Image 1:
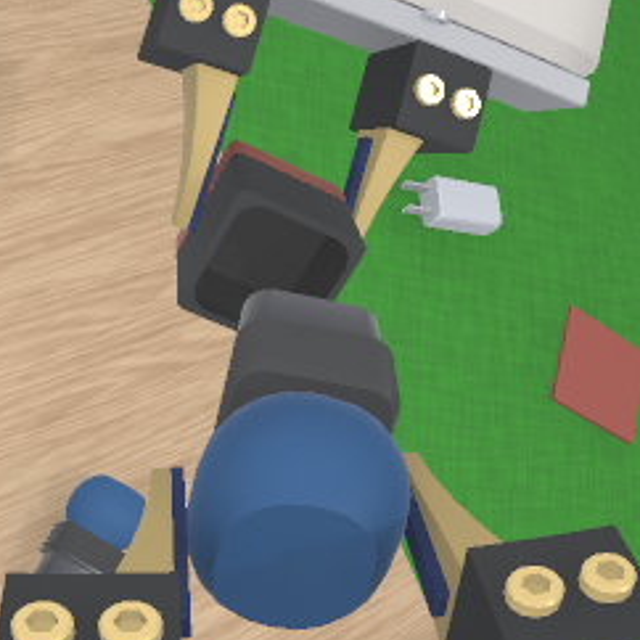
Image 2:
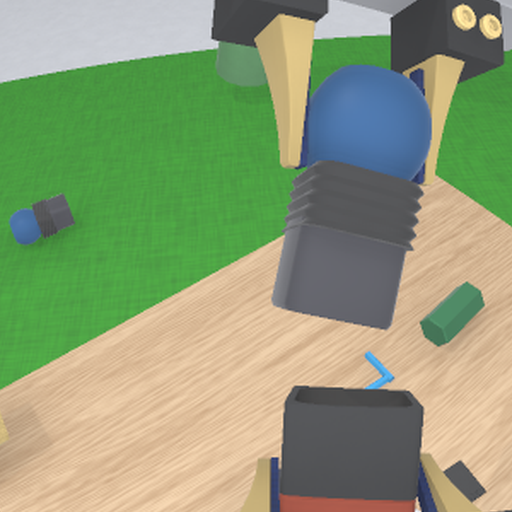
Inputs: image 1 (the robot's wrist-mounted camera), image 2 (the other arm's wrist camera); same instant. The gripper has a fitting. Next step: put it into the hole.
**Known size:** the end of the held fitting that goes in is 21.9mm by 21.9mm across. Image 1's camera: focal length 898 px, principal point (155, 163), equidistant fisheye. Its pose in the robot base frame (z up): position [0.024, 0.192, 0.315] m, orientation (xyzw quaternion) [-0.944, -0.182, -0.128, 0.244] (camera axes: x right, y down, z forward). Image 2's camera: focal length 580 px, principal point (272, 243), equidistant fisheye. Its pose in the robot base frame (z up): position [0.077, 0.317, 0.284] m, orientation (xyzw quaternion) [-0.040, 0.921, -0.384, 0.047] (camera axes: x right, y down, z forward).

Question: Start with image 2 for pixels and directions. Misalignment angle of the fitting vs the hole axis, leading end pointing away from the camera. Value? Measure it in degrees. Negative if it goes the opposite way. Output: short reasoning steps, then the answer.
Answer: If it were straight, the fitting would be seen about 89° from end-on
It's seen about 89° from end-on
Its rear end leans 89 - 89 = 0°
Final answer: 0

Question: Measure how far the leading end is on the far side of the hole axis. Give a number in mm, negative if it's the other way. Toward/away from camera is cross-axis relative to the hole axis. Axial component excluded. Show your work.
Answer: Image 2: leading end at (327, 317), hole at (353, 396)
Image 1: leading end at (301, 354), hole at (271, 276)
Let g be the gap along the axis, d the offset away from image 2's camera, and s the offset to the right in image 2
s ≈ -5.8 mm
In image 2 it looks 15.8 mm out along the axis: 0.99 g + 0.15 d = 15.8
In image 1 it looks 2.1 mm across the axis (right is positive): -0.64 d - 0.77 s = 2.1
Solving: g = 15.4 mm, d = 3.7 mm
Final answer: 3.7

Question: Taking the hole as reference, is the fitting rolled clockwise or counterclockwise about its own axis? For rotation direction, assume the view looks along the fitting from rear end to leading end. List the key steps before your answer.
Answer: Across its leading end, its midline runs from (278, 307) to (374, 326)
Matched to the hole, that would run from (278, 306) to (377, 327)
So it's rolled about 17° counterclockwise
Final answer: counterclockwise

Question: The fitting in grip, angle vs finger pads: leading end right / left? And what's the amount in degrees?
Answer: 9 degrees left

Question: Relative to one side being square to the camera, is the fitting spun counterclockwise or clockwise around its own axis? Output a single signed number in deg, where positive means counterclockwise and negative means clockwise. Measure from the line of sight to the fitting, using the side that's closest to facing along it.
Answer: 16

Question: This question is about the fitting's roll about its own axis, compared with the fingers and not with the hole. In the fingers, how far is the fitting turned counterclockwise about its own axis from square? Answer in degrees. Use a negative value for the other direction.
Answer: -11

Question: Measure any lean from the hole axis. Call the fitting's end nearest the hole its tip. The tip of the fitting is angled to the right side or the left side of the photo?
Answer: It is angled to the left side.

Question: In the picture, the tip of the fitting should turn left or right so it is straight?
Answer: right
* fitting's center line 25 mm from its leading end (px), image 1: (298, 443)
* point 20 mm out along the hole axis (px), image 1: (284, 339)
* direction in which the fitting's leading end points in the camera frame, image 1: [0.15, -0.30, 0.94]
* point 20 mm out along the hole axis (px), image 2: (358, 295)
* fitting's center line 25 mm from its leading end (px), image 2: (352, 197)
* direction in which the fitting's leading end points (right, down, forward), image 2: [-0.21, 0.97, -0.08]
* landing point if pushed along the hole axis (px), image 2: (324, 392)
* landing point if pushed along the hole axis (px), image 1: (289, 305)

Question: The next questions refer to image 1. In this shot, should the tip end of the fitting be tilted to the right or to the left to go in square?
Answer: It should be tilted to the left.
